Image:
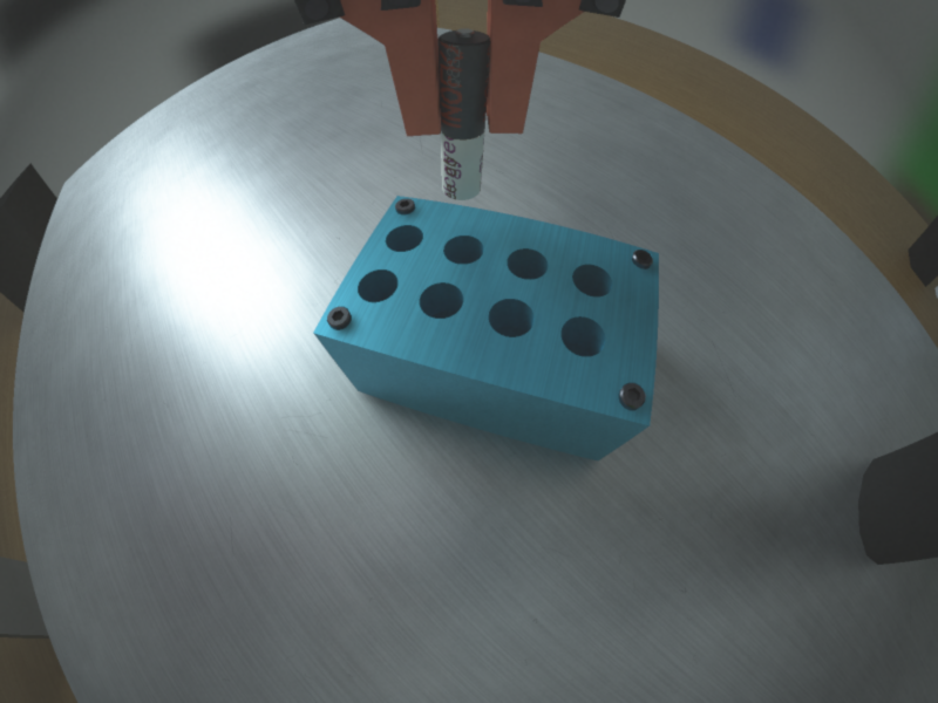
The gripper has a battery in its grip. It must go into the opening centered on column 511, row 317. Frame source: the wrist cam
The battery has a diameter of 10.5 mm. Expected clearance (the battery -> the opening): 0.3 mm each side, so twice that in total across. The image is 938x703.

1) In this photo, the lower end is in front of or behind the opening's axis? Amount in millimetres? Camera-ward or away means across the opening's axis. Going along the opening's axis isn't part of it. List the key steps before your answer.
Lower end at [461, 188], opening at [511, 317]
Gap along the axis ≈ 11.2 mm
Pushed straight in, it lands at [463, 217]
Its miss has a component of 98.1 px away from the viewer
Scale that way ≈ 2.81 px/mm
Offset = 98.1 / 2.81 = 34.9 mm
=> behind, 34.9 mm
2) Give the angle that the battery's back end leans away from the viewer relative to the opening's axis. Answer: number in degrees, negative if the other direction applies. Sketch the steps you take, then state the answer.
Lower end at [461, 188]
30 mm back along its center line: [463, 92]
If it were straight, that would be at [455, 88]
The difference has a component of 3.9 px toward the viewer
At about 1.61 px/mm, that's 3.9 / 1.61 = 2.4 mm
Its back end leans asin(2.4 / 30) = 5° that way, so its lower end points away from the viewer
=> -5
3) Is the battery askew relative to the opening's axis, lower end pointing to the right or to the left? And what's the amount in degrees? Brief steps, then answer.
Lower end at [461, 188]
30 mm back along its center line: [463, 92]
If it were straight, that would be at [455, 88]
The difference has a component of 8.3 px to the right
At about 4.55 px/mm, that's 8.3 / 4.55 = 1.8 mm
Its back end leans asin(1.8 / 30) = 3° that way, so its lower end points to the left
=> left, 3 degrees
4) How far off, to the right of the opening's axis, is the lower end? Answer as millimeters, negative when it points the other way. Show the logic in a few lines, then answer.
Lower end at [461, 188], opening at [511, 317]
Gap along the axis ≈ 11.2 mm
Pushed straight in, it lands at [463, 217]
Its miss has a component of 49.0 px to the left
Scale that way ≈ 3.78 px/mm
Offset = 49.0 / 3.78 = 13.0 mm
=> -13.0
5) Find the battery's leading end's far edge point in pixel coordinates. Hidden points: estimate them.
[462, 176]
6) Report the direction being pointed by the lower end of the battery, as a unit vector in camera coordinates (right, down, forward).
[-0.03, 0.39, 0.92]
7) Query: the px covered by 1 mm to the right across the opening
4.2
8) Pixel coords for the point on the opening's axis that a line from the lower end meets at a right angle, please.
[515, 289]
